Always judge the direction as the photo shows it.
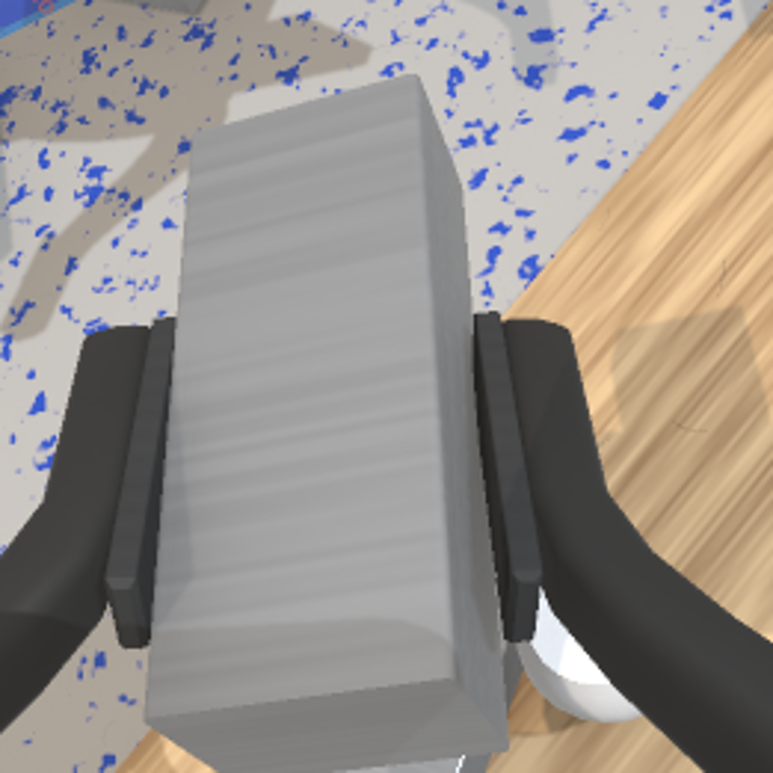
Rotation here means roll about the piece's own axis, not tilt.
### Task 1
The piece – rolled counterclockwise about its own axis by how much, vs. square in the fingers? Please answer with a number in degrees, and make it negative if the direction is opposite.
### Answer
18.4
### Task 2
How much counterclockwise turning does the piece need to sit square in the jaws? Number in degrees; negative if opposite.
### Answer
-18.4
